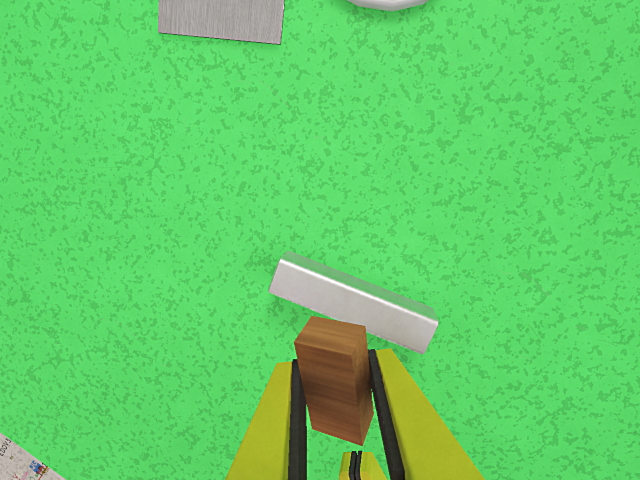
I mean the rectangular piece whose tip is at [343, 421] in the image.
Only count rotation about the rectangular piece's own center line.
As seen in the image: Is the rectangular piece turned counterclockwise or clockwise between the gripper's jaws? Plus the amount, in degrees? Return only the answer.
Clockwise, 27°
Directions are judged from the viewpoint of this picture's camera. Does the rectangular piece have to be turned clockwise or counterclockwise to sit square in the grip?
Counterclockwise
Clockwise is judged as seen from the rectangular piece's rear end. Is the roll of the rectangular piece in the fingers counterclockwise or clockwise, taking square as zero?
Clockwise
